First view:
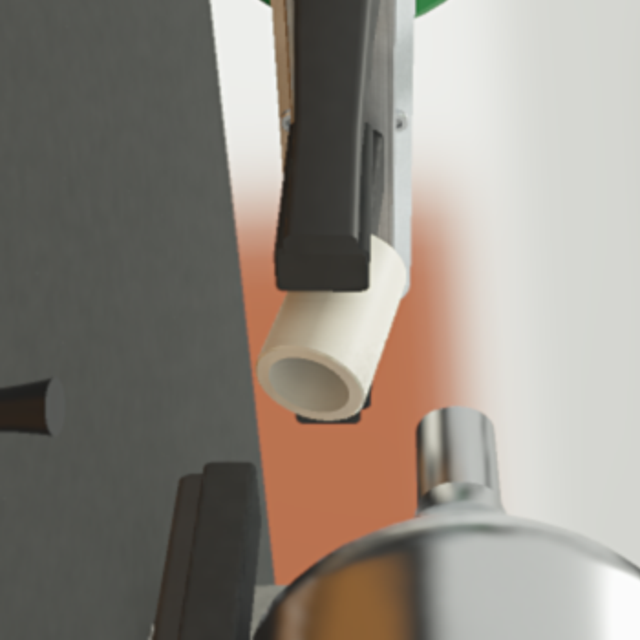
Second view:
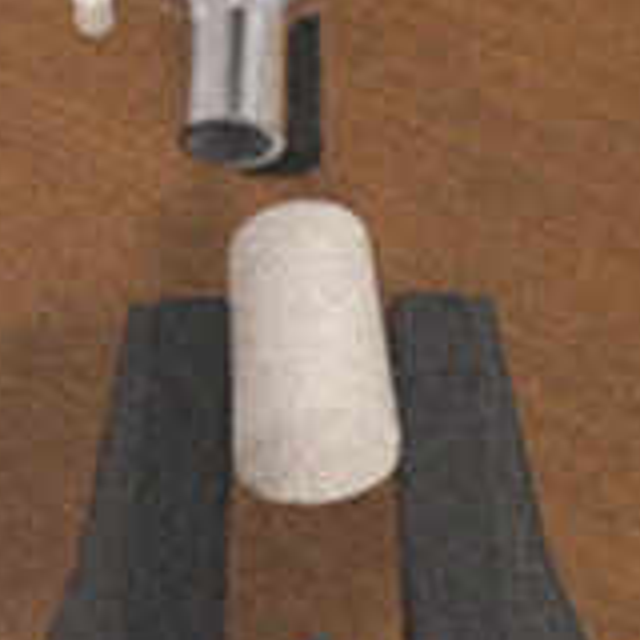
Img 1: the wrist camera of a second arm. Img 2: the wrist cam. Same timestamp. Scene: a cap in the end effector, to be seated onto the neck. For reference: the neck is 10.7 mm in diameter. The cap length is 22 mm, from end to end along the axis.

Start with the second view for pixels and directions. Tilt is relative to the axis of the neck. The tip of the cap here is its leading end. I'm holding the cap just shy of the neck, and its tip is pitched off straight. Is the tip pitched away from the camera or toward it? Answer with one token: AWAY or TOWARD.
AWAY
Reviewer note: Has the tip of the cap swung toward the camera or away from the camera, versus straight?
The tip has swung 16° away from the camera.
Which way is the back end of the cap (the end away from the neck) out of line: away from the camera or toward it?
Toward it
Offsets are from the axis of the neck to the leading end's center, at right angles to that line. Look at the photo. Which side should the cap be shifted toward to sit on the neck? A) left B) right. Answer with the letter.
A
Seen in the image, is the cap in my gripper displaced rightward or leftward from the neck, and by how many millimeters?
Rightward, 7 mm
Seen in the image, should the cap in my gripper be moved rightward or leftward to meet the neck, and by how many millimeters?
Leftward, 7 mm
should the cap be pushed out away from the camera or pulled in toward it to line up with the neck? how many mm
pulled in toward the camera, 19 mm
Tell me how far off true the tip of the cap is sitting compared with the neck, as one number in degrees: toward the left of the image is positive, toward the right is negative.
4°
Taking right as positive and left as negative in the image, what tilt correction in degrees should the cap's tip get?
4°
